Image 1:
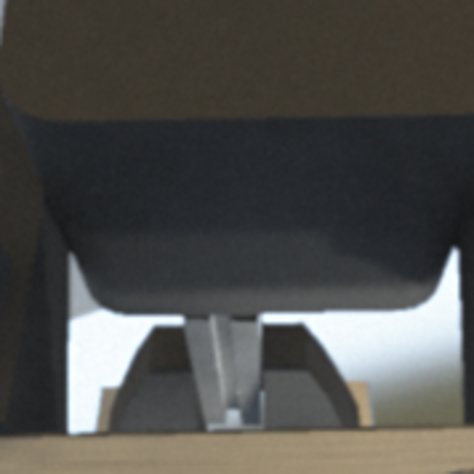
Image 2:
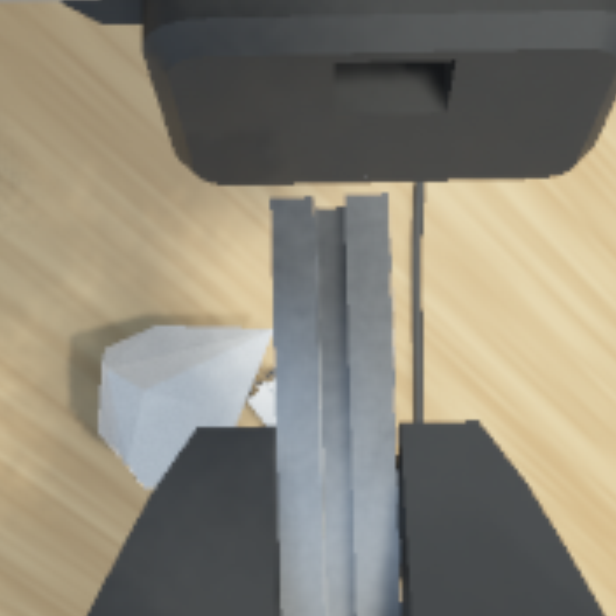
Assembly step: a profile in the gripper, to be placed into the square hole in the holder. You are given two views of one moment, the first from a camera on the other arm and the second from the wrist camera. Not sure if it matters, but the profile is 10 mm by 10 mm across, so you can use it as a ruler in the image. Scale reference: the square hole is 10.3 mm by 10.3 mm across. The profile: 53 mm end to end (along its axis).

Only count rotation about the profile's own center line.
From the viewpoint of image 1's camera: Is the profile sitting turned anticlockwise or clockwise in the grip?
Clockwise

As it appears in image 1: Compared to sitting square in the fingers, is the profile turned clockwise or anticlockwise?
Clockwise

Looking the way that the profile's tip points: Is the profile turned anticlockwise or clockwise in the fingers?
Anticlockwise

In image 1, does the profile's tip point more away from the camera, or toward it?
Toward
